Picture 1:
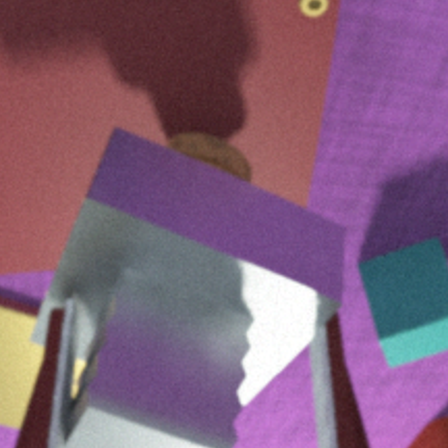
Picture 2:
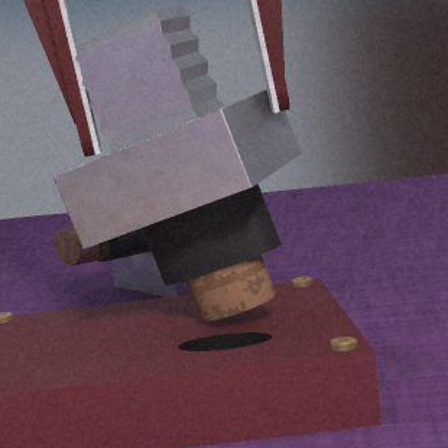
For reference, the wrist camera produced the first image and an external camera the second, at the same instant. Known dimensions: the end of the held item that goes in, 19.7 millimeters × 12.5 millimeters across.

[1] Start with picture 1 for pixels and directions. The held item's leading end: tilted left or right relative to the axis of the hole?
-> right

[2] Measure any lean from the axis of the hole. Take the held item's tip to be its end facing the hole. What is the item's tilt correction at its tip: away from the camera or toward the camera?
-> The tip needs 5° toward the camera.

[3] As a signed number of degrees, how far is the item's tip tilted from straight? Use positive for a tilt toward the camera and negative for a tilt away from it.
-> -5°

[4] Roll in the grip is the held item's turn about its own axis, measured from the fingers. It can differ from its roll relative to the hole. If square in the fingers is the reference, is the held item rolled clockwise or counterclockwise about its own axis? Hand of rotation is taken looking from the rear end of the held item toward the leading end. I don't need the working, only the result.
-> clockwise

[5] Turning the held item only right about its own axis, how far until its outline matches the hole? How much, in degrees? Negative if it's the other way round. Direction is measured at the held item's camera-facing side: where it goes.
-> -22

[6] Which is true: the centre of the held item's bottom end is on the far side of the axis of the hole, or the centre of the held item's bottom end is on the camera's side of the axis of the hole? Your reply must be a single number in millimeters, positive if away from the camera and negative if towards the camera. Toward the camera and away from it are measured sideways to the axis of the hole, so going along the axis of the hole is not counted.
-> -15

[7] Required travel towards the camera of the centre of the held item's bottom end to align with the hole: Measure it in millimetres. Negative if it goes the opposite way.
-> -15

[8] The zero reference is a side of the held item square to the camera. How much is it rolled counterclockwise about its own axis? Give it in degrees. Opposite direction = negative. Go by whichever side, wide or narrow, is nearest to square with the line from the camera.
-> -13
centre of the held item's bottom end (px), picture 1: [210, 158]
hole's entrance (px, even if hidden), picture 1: [185, 198]
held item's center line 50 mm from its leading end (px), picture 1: [165, 345]
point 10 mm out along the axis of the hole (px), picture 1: [189, 229]
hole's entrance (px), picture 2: [224, 341]
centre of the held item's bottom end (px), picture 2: [239, 308]
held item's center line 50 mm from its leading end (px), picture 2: [160, 112]
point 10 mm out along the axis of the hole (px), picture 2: [219, 298]
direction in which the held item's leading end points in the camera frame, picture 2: [0.38, 0.92, 0.13]
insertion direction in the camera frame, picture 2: [0.12, 0.97, 0.19]
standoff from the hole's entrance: 4 mm
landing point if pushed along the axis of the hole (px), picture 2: [241, 323]
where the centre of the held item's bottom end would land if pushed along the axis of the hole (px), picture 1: [208, 146]
